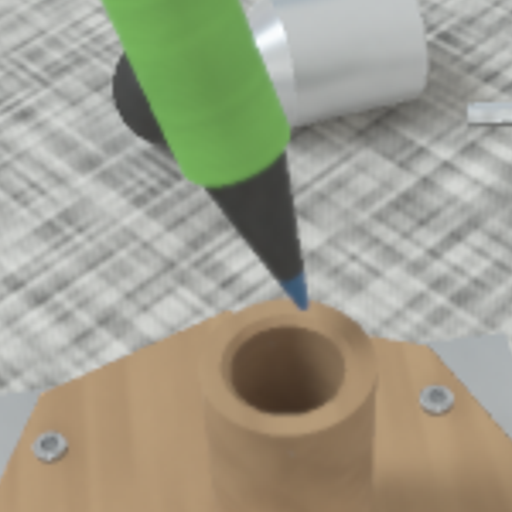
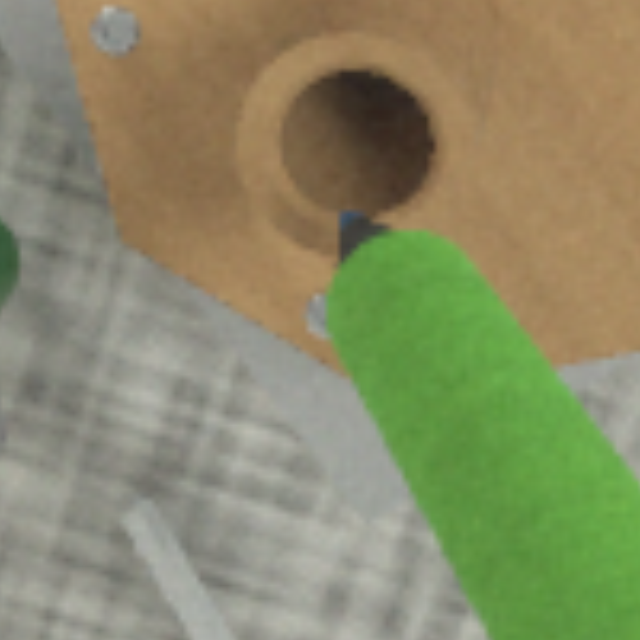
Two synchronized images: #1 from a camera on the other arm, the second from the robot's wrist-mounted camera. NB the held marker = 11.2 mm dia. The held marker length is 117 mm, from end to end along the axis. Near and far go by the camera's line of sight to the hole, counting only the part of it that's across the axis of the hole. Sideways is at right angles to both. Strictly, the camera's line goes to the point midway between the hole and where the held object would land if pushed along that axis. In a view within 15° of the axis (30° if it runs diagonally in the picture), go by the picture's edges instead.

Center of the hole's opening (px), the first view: (287,364)
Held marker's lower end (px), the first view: (304,307)
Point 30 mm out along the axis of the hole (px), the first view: (278,150)
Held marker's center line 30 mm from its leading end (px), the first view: (202,73)
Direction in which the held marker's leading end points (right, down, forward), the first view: [0.37, 0.69, 0.63]
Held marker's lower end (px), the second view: (346,217)
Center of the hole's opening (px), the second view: (355,148)
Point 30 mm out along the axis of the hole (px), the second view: (298,283)
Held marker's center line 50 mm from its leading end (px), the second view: (507,466)
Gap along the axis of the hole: 0.5 cm
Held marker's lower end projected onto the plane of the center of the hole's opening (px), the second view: (354,197)
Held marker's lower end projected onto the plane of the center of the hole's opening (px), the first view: (305,338)

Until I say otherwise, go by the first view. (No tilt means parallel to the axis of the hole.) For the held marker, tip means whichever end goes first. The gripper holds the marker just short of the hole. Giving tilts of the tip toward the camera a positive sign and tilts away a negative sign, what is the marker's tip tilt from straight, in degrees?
+7°

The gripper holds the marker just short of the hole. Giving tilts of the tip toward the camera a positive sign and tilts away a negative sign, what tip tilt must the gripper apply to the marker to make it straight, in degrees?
-7°

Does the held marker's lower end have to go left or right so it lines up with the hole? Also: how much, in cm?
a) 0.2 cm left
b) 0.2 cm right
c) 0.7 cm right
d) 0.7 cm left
a

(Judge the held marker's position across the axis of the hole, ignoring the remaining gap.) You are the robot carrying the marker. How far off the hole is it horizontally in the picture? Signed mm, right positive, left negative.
+2 mm

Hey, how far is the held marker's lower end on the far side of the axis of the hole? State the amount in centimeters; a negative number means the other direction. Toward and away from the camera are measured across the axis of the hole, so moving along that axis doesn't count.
0.4

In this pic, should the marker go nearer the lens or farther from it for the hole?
Nearer

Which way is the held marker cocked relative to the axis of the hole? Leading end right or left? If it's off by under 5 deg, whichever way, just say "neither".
Right

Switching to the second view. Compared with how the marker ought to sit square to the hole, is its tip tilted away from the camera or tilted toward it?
Away from the camera

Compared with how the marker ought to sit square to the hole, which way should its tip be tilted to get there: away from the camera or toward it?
Toward it
